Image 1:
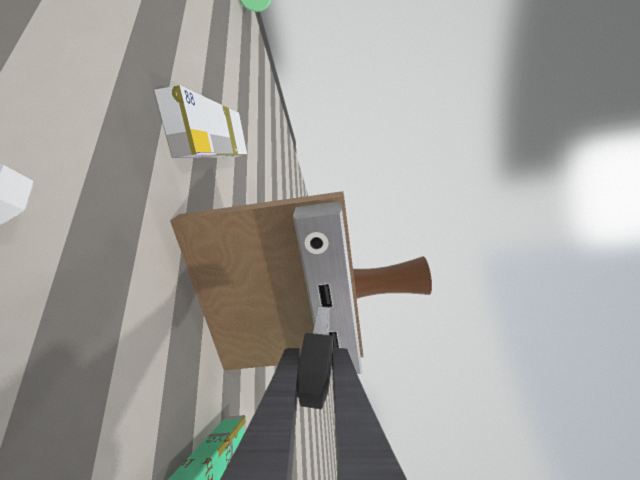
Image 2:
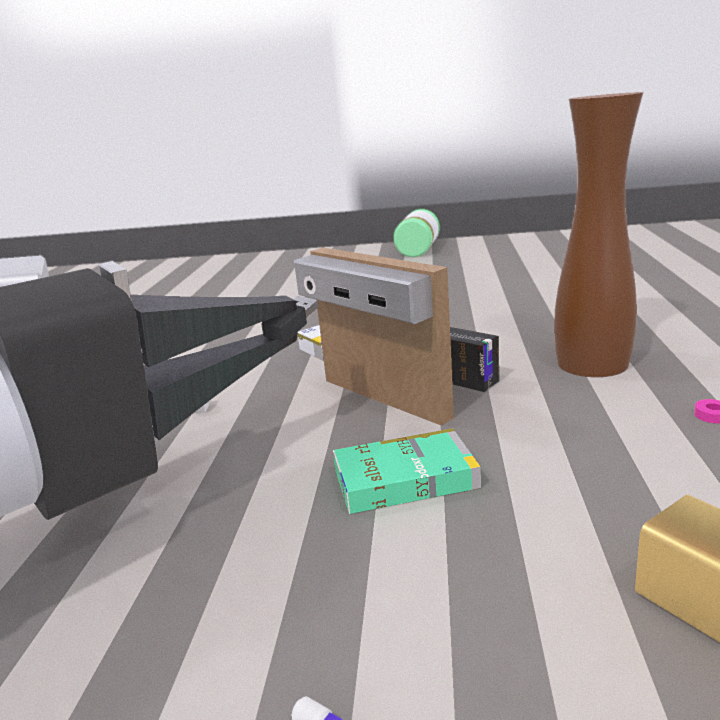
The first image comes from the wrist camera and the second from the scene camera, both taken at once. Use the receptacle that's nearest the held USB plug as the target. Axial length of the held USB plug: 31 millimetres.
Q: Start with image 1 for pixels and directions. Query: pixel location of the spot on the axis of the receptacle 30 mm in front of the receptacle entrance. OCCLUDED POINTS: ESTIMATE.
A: [324, 342]
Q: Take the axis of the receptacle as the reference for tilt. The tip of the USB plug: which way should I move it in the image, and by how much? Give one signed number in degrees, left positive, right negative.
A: 7°
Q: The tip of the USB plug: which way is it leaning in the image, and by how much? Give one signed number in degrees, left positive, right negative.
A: -7°
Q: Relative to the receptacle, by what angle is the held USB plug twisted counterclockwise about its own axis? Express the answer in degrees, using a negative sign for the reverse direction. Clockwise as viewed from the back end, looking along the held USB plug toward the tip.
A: -8
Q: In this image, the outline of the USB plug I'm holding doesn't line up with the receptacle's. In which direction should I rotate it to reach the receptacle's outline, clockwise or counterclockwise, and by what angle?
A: Counterclockwise, 8°.
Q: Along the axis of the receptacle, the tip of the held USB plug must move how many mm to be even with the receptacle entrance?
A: 19.3 mm
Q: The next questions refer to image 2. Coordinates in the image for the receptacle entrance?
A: [341, 292]
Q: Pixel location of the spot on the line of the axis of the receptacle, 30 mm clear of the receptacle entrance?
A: [295, 308]
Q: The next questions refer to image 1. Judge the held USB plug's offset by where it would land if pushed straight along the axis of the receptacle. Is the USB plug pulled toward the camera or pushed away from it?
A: pulled
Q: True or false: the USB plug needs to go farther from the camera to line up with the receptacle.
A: True
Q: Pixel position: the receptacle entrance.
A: [325, 296]
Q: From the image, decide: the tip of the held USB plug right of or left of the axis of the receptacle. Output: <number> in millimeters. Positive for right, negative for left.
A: -0.5
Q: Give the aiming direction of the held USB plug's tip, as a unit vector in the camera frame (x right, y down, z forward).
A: [0.14, -0.64, 0.75]
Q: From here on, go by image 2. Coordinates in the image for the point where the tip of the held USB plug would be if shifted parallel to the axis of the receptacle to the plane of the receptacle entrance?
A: [336, 291]
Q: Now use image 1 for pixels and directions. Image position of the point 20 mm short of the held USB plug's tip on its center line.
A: [315, 365]
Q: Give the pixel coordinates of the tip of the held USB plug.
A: [323, 316]
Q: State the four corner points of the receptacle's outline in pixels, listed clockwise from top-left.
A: [317, 285], [329, 283], [332, 307], [321, 308]
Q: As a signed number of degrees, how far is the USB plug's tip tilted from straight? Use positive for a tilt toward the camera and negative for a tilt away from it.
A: +18°
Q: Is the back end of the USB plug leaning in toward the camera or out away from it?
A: away
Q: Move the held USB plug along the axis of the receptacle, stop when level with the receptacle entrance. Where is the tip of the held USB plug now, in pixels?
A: [324, 289]
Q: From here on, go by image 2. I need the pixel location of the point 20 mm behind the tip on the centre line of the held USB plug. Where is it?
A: [285, 320]
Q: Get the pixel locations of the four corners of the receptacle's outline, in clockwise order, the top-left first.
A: [333, 286], [349, 289], [349, 299], [334, 295]
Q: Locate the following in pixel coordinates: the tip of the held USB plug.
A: [307, 301]
